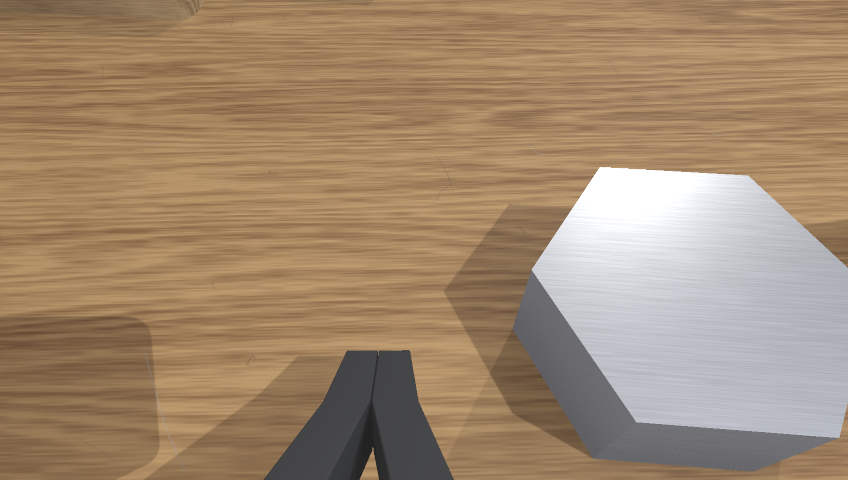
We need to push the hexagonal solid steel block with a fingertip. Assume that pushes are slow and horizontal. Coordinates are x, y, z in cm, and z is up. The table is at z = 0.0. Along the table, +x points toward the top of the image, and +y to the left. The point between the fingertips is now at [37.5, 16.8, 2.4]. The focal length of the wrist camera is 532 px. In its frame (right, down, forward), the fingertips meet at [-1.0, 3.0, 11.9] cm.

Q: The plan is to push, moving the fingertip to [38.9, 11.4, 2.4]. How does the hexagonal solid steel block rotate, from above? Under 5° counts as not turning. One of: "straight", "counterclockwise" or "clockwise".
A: straight

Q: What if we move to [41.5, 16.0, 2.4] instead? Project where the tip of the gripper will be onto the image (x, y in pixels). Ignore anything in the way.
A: [415, 229]

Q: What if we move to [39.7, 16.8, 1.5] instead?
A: [385, 305]

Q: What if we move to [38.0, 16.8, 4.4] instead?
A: [373, 313]

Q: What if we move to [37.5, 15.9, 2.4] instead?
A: [420, 373]
